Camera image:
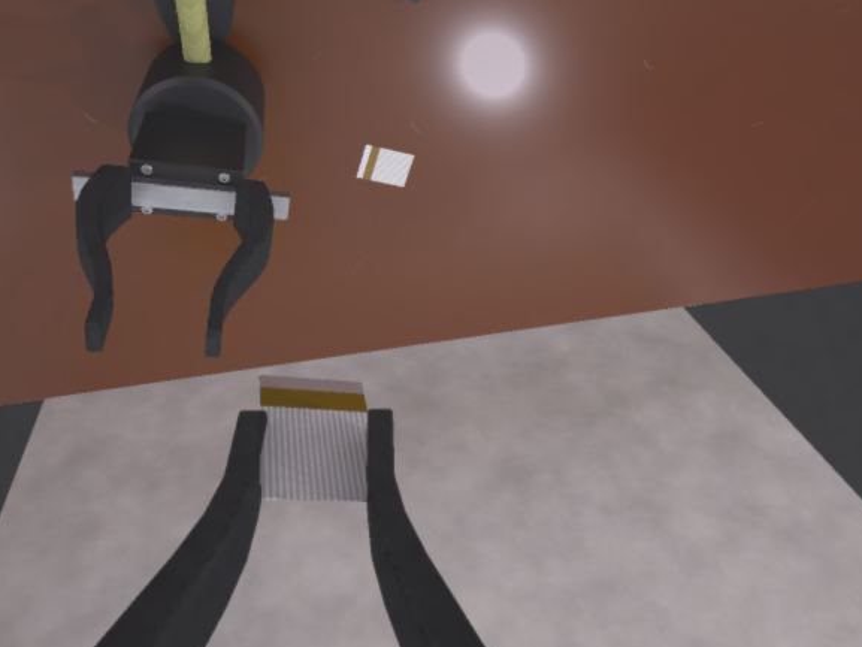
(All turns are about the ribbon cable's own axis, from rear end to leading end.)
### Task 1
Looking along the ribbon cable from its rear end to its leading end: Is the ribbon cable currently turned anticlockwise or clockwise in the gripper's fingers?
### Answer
Clockwise
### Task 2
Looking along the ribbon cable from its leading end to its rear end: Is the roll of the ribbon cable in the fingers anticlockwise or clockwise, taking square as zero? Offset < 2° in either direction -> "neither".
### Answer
Anticlockwise
